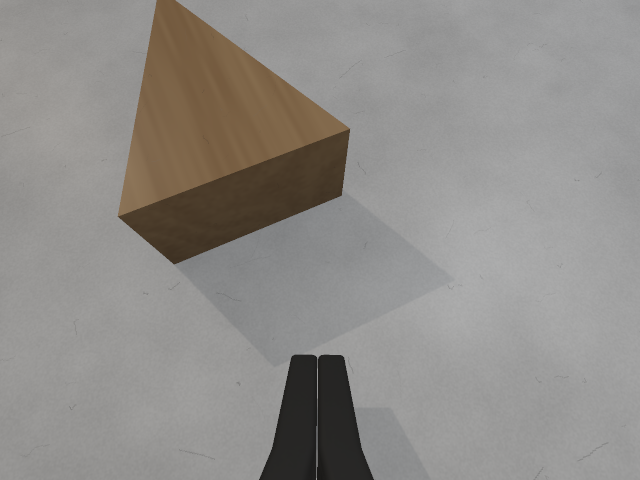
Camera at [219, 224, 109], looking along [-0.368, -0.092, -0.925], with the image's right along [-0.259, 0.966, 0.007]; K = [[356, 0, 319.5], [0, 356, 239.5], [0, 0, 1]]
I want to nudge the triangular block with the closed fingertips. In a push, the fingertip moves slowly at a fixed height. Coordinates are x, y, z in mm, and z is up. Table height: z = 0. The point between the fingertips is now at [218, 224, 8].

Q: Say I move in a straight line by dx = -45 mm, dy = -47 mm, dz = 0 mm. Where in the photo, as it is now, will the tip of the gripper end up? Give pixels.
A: [211, 193]

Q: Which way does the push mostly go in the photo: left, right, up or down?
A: up

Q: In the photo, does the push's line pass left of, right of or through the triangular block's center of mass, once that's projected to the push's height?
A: Left of it

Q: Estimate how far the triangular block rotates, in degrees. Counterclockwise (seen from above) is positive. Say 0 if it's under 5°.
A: -23

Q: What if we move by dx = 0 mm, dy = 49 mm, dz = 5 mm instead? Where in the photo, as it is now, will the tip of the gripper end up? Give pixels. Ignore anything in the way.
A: [516, 435]
